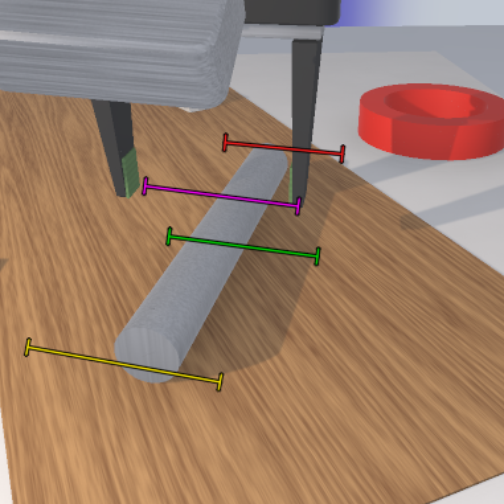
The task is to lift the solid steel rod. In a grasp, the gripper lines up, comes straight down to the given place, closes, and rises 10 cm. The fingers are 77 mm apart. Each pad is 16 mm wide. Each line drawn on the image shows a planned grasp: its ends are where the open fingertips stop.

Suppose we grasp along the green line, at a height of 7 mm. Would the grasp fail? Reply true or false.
false
